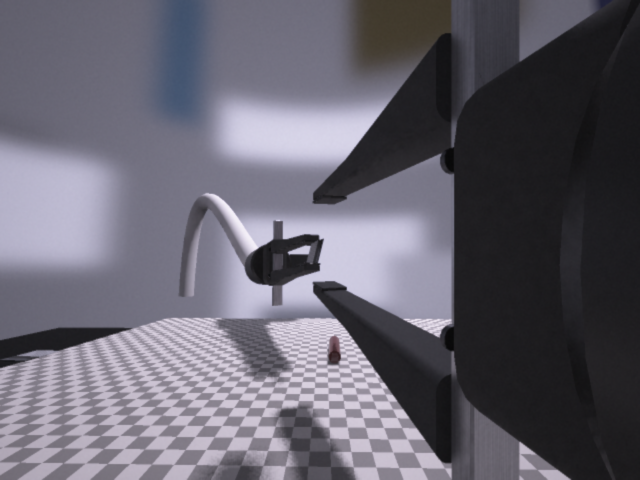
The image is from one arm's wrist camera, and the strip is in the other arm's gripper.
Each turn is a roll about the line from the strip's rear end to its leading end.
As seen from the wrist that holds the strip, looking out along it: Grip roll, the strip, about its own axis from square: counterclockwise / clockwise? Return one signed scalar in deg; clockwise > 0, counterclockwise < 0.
-16
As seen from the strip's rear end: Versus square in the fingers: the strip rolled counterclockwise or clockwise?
counterclockwise
